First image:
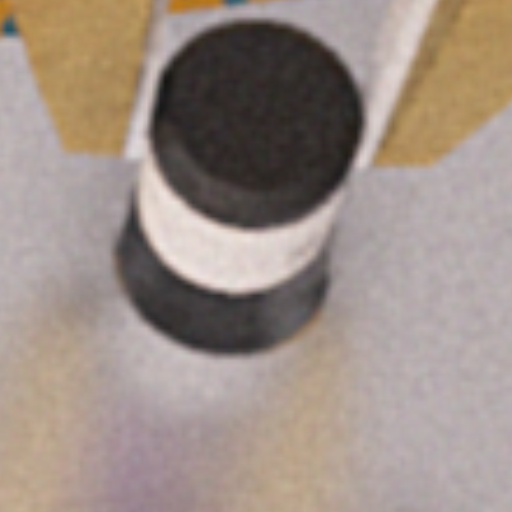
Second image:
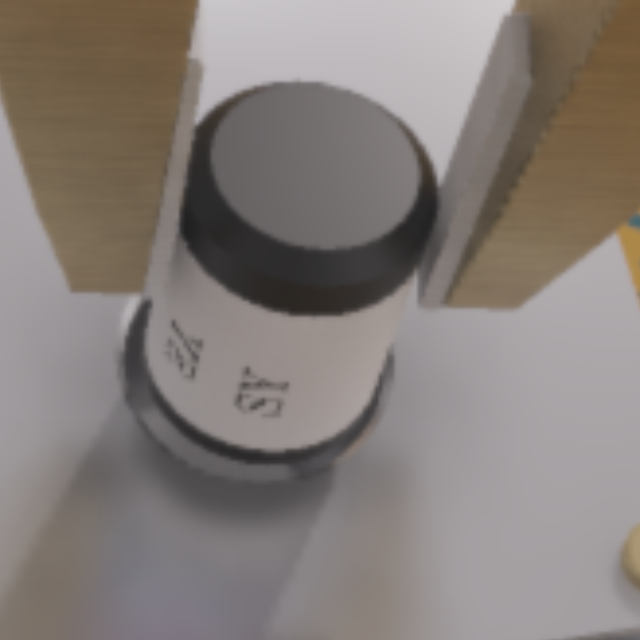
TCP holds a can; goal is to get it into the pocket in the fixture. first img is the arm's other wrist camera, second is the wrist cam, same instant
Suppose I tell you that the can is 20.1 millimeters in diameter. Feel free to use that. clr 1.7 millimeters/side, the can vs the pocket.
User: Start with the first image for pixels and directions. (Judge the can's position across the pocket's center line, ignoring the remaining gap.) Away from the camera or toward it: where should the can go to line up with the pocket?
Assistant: Toward it
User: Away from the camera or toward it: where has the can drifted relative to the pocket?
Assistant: Away from it
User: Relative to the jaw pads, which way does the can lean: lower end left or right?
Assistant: Right
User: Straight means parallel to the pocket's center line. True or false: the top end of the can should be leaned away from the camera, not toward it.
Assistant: True
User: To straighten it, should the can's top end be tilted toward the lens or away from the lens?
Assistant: Away from the lens, 8 degrees.
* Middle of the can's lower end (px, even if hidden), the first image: [232, 211]
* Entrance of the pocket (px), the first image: [226, 251]
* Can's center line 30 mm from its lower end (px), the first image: [258, 108]
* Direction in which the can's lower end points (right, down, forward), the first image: [0.02, 0.29, 0.96]
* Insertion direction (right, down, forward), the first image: [-0.02, 0.41, 0.91]
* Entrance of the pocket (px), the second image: [254, 357]
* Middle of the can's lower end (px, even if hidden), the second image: [254, 378]
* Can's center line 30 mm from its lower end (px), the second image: [315, 164]
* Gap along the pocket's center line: 3 mm
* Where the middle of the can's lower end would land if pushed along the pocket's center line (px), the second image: [250, 392]
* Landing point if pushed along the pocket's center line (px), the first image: [229, 223]
